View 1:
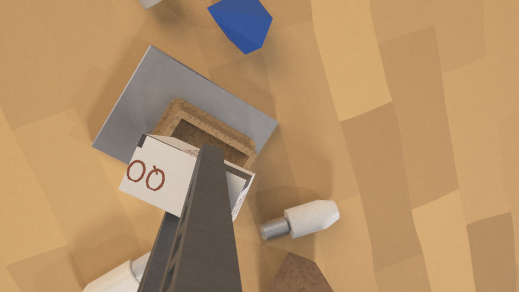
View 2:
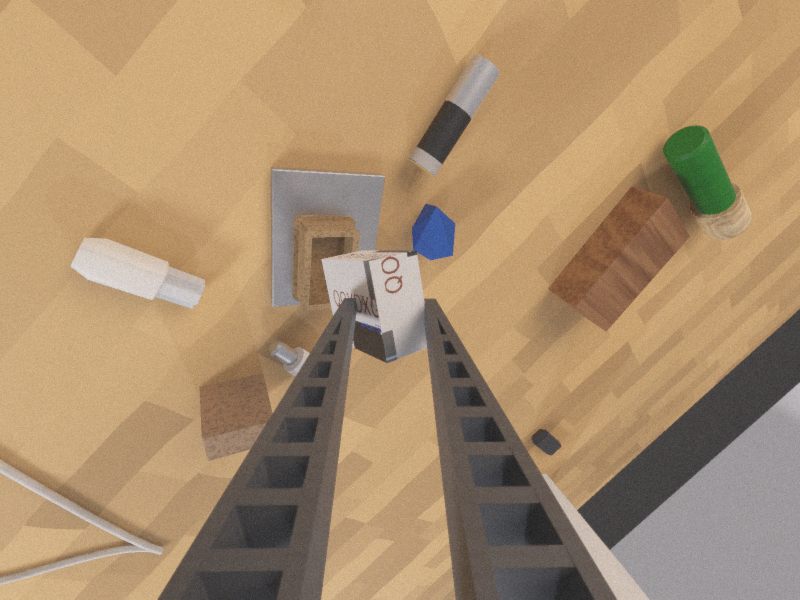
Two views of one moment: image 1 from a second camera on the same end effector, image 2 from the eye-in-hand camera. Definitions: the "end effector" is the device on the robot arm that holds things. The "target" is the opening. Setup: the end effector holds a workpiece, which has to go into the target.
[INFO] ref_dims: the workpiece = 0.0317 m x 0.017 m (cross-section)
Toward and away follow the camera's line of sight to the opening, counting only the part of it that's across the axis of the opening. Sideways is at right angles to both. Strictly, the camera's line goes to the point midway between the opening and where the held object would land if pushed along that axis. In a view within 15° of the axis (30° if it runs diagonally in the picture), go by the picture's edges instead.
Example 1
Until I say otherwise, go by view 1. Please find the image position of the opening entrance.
(205, 156)

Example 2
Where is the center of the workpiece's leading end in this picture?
(204, 177)

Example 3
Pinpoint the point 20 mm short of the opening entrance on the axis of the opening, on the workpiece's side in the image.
(211, 173)

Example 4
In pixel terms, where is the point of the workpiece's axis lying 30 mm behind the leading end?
(187, 183)

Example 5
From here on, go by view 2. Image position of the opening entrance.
(330, 271)

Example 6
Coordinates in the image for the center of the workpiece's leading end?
(350, 295)

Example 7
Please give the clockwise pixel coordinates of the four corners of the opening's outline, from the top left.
(312, 237), (353, 236), (346, 302), (308, 305)

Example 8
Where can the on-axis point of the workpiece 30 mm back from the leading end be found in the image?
(390, 303)

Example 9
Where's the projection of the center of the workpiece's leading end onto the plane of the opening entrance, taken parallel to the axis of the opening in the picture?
(330, 264)

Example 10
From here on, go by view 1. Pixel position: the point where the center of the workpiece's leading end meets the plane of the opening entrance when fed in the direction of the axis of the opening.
(196, 153)

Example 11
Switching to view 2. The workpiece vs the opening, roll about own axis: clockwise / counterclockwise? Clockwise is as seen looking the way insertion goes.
counterclockwise

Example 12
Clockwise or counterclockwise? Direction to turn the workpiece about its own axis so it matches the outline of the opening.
clockwise

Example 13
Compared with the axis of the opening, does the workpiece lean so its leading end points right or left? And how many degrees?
left, 18°

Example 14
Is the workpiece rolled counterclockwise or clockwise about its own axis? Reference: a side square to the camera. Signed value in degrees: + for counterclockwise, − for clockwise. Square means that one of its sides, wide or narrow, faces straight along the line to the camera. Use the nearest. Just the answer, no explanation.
25

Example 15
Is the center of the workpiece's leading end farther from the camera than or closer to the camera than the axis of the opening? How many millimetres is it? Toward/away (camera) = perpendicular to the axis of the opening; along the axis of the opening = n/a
closer, 3 mm

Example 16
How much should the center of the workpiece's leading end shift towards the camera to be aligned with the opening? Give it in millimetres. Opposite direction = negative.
-3

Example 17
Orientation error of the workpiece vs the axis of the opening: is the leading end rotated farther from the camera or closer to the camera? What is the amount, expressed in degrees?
farther, 17°

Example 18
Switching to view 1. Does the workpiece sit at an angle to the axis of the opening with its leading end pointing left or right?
right

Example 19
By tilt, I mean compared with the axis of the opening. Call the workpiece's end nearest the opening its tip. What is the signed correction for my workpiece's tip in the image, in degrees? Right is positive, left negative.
-10°
